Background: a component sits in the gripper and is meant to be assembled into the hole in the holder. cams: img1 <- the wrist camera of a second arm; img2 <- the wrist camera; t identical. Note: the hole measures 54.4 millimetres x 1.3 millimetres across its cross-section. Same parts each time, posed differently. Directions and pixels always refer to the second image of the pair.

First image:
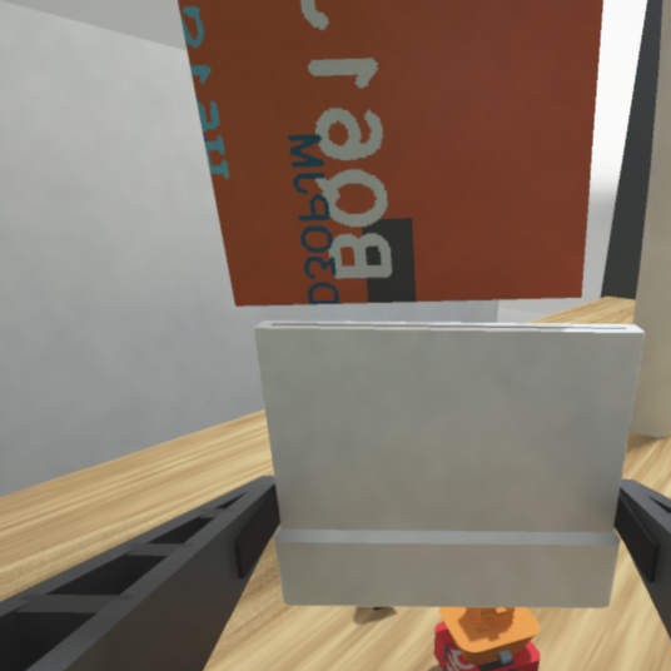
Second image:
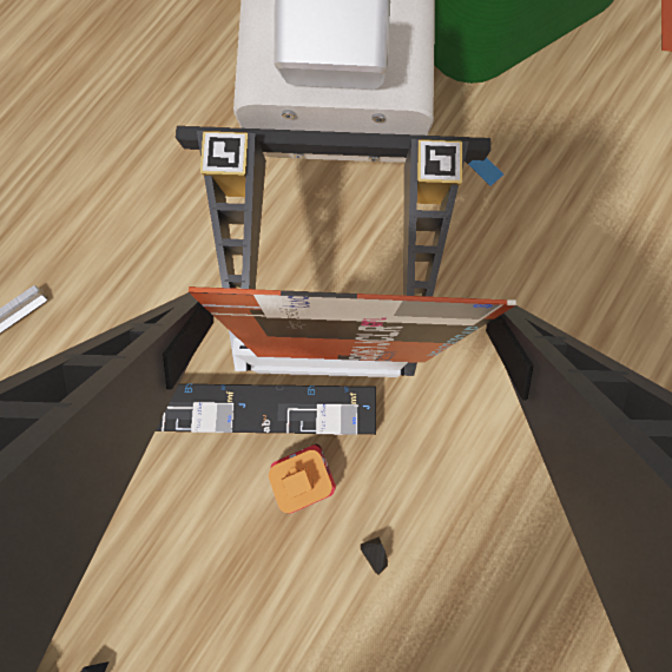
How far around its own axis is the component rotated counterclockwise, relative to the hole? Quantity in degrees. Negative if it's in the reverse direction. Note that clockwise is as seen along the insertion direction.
0

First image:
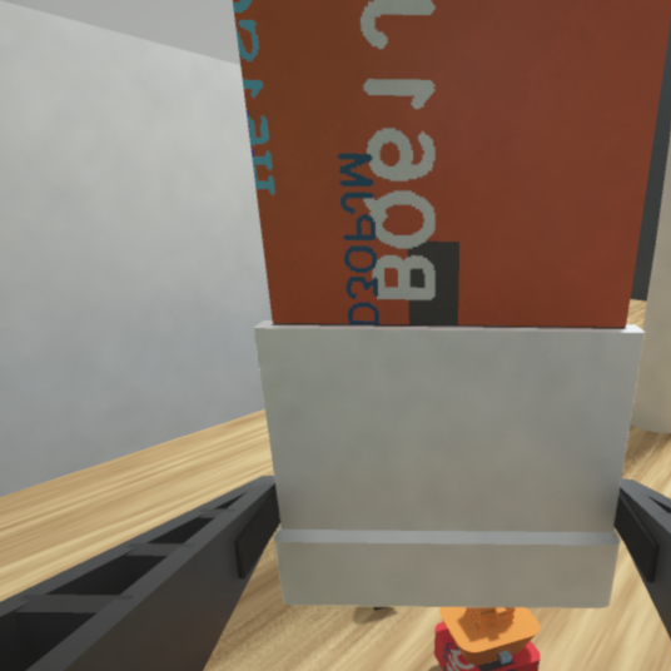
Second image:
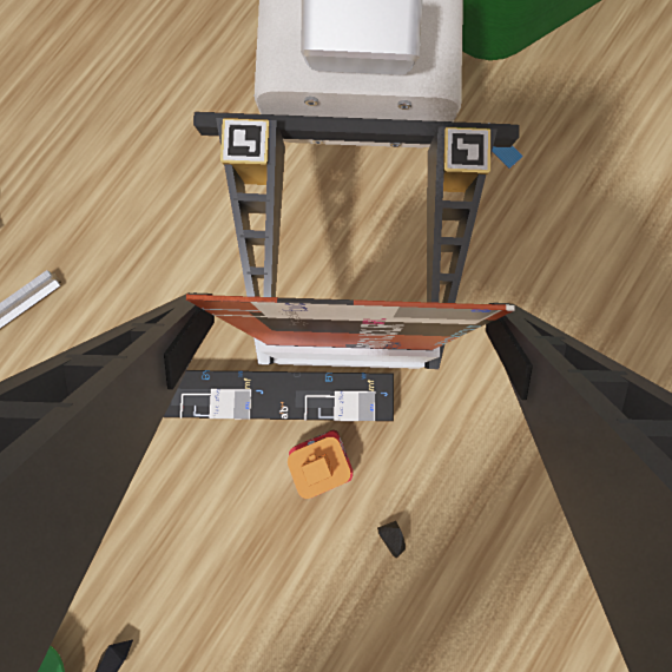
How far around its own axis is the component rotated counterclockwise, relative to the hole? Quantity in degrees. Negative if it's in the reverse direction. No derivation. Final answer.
0

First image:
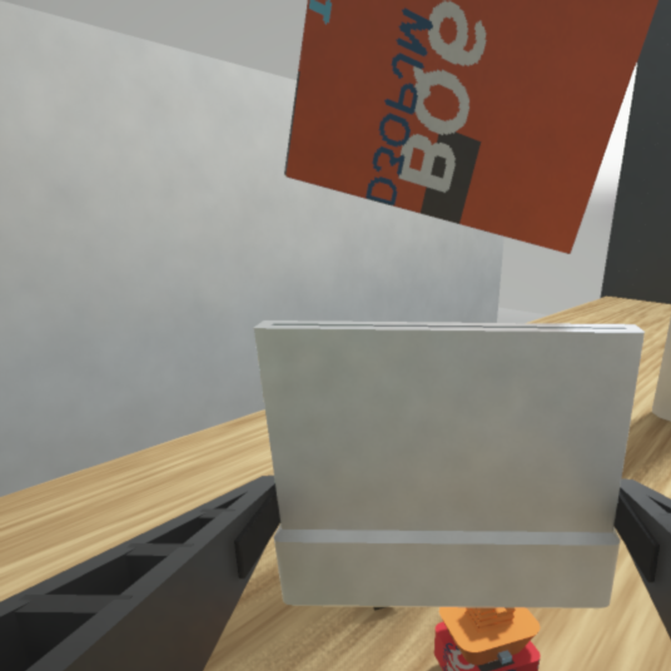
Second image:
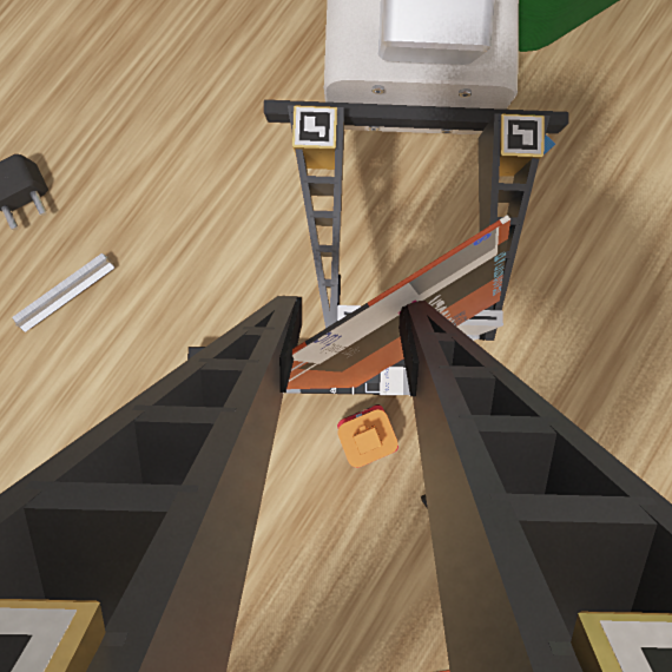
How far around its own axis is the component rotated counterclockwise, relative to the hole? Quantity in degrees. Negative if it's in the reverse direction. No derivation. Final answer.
32

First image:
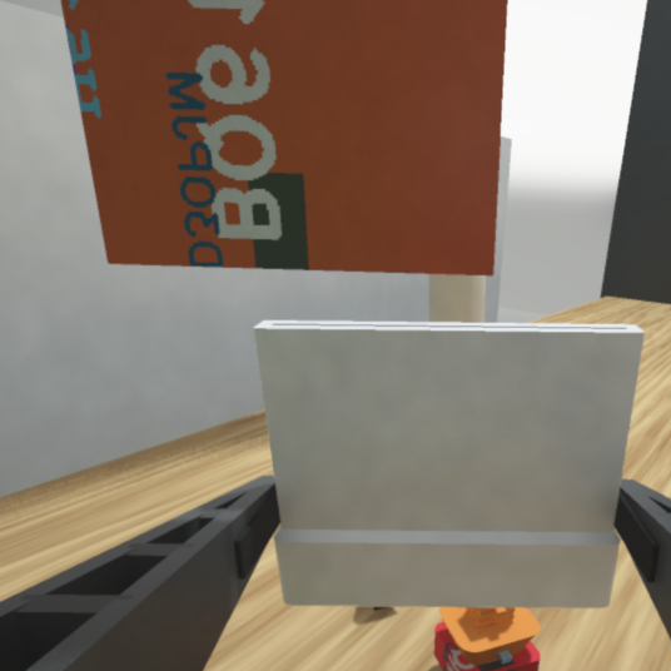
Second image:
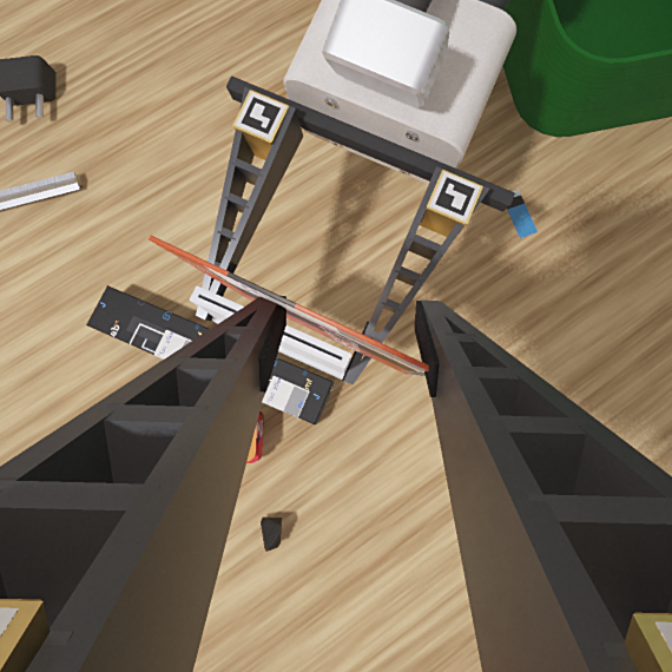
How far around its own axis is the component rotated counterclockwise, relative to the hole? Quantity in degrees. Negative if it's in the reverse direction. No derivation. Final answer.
-2

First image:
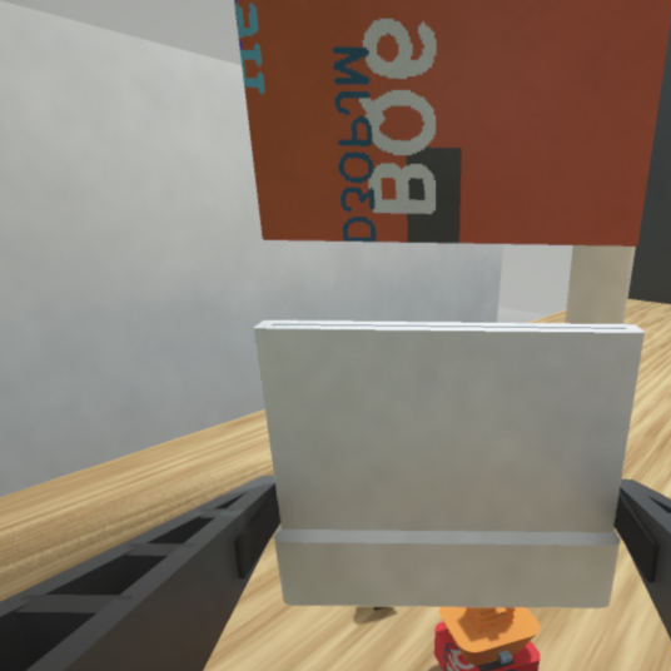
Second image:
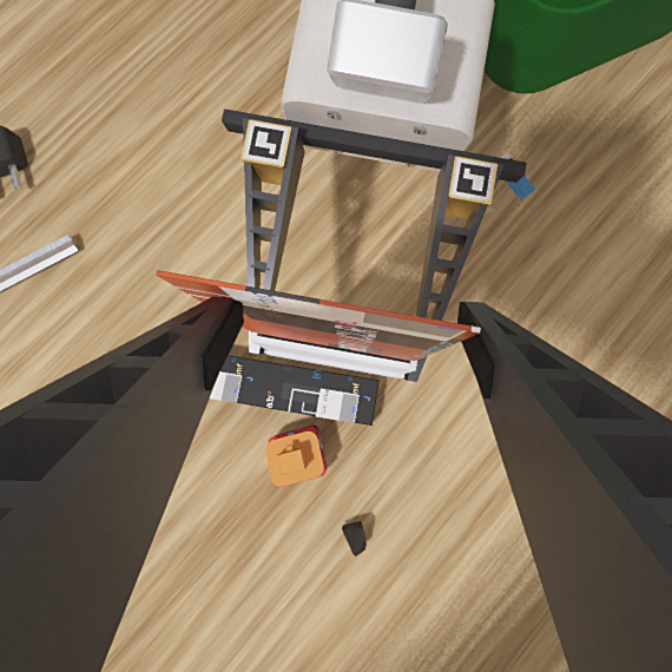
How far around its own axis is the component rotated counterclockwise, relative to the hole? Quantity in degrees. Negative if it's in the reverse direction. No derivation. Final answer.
0
